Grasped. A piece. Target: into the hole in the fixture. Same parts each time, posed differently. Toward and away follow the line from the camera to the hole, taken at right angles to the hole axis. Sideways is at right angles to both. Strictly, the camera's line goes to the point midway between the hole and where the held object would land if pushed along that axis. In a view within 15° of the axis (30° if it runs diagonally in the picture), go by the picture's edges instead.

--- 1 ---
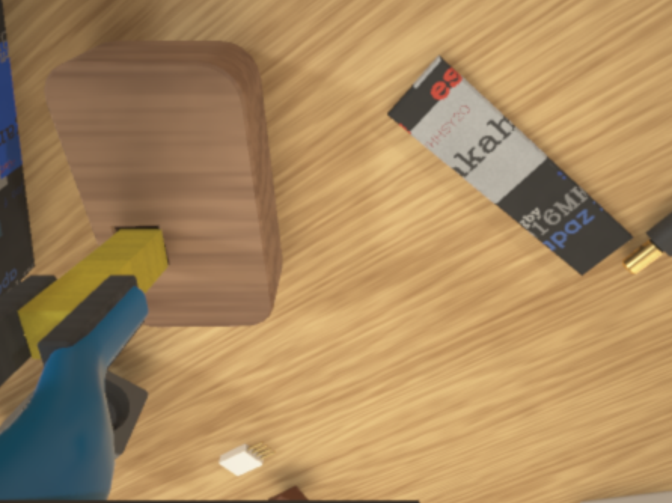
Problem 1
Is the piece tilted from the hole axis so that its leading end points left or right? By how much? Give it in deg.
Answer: right, 7 degrees

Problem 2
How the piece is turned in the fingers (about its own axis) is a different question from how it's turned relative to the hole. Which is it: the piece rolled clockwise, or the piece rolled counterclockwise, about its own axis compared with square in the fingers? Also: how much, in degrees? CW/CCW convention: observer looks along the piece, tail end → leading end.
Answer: 0 degrees

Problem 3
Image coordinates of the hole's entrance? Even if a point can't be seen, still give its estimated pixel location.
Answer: (141, 245)

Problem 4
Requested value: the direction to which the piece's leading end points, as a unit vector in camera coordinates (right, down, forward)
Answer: [0.00, -0.38, 0.93]

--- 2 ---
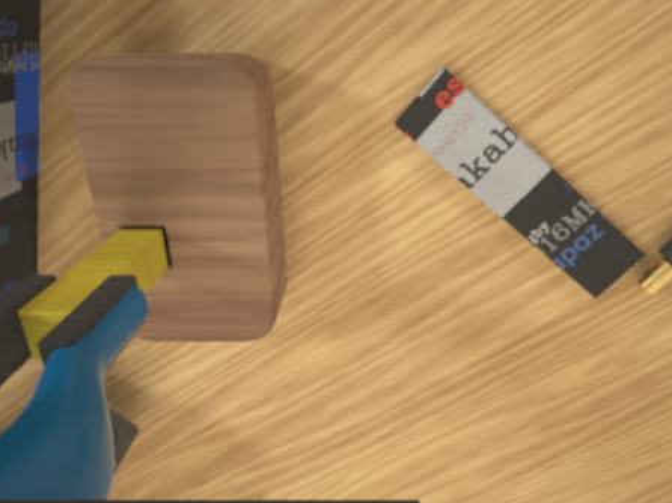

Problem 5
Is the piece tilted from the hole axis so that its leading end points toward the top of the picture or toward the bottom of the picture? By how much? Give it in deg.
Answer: 0 degrees

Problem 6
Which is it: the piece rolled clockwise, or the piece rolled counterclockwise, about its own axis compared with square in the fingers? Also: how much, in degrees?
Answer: 0 degrees

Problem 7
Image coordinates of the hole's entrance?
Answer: (145, 247)

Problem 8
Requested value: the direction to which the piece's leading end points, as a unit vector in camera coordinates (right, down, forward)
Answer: [0.00, -0.38, 0.93]

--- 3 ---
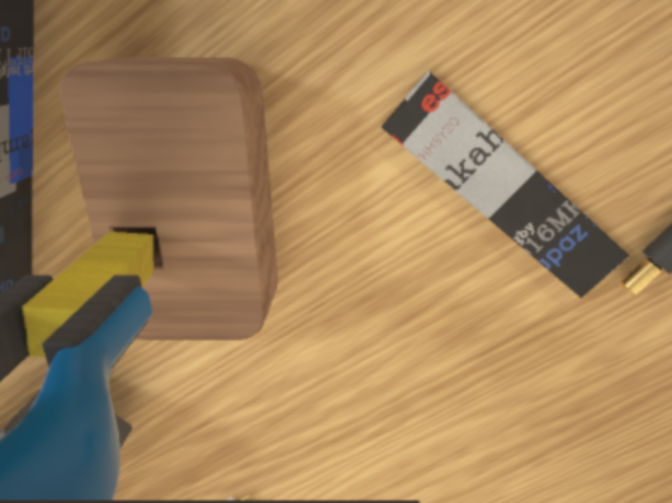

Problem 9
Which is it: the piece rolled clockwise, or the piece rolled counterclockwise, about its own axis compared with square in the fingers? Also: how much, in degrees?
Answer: clockwise, 7 degrees

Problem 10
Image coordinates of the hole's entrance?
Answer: (137, 248)

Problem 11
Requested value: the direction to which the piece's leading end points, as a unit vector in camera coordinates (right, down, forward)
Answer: [-0.10, -0.34, 0.94]

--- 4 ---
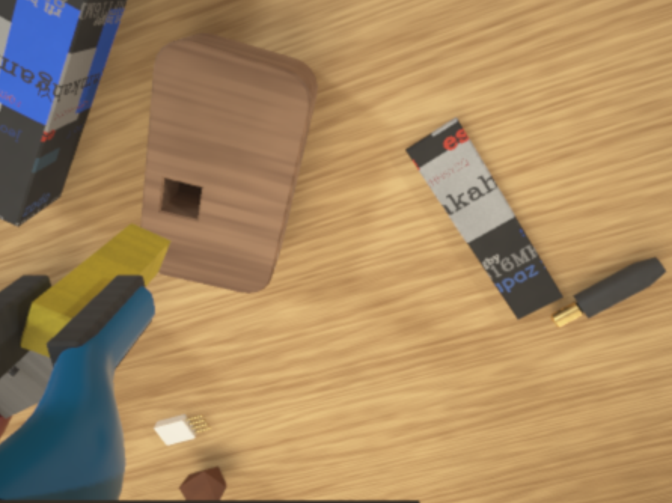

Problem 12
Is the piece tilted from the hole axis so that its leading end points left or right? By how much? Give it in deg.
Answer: right, 4 degrees

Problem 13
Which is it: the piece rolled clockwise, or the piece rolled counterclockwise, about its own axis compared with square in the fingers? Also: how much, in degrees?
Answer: clockwise, 28 degrees

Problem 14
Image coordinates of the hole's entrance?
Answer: (180, 199)

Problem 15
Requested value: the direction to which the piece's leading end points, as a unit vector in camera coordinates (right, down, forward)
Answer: [0.00, -0.38, 0.93]

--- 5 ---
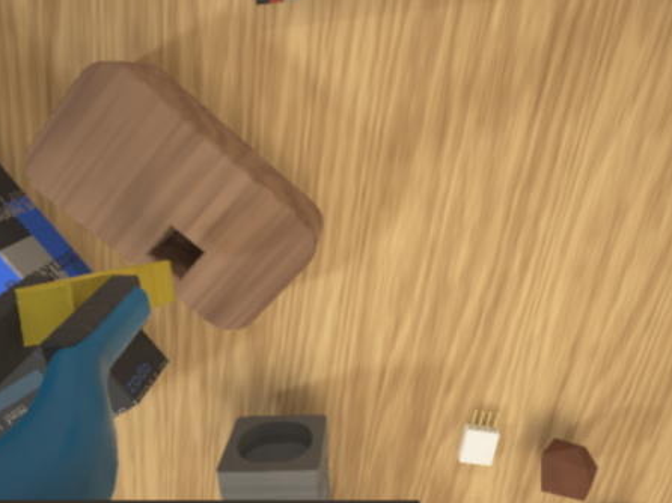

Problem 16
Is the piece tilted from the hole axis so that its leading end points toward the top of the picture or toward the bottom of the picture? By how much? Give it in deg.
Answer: down, 13 degrees

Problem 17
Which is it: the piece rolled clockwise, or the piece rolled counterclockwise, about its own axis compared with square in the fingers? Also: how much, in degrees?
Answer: counterclockwise, 8 degrees

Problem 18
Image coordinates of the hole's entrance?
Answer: (175, 253)

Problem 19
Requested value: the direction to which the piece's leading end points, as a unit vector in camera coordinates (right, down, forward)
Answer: [0.05, -0.04, 1.00]

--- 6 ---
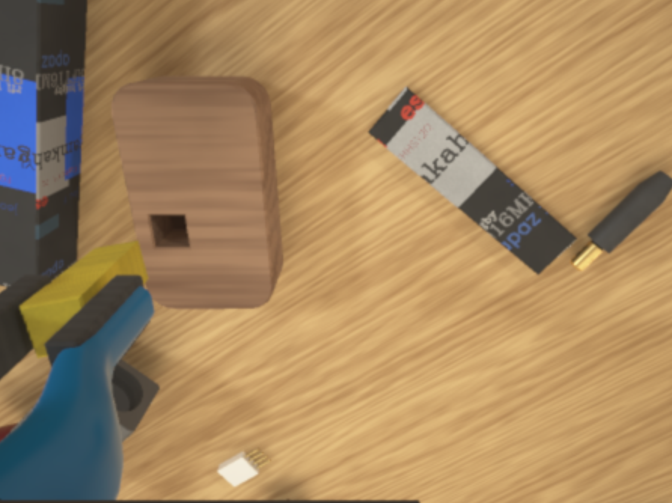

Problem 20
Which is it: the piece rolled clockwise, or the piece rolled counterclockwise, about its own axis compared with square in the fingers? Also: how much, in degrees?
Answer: counterclockwise, 8 degrees

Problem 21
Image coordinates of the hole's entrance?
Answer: (169, 231)

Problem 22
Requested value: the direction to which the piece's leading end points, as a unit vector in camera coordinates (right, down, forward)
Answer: [-0.19, -0.23, 0.95]
